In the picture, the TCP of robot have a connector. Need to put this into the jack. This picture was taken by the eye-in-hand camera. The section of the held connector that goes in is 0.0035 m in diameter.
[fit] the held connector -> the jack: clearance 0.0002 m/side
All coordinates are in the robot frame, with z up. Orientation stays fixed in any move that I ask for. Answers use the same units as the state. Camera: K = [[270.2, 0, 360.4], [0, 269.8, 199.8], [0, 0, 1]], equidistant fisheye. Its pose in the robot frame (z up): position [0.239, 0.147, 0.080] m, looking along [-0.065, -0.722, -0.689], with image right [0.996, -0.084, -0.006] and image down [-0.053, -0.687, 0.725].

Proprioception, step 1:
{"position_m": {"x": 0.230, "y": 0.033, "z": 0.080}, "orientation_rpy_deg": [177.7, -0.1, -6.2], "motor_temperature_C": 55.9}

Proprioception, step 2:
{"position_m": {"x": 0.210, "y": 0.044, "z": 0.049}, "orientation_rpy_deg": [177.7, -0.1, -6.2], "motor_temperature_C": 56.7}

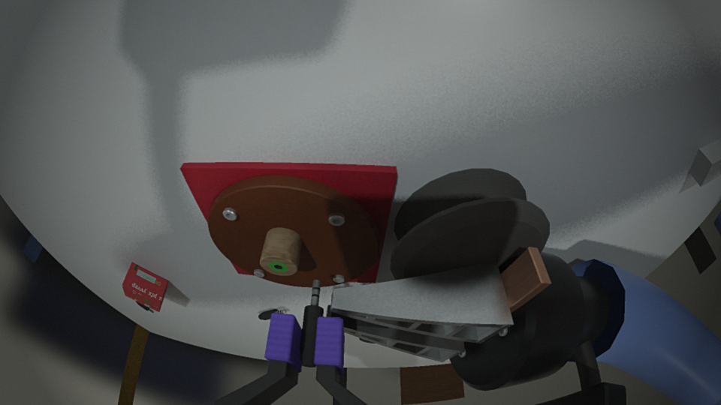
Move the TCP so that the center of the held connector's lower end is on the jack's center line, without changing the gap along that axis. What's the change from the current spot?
{"x": -0.015, "y": 0.012, "z": 0.000}
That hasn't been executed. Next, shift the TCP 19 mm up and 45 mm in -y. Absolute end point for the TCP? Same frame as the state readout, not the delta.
{"x": 0.210, "y": -0.001, "z": 0.068}
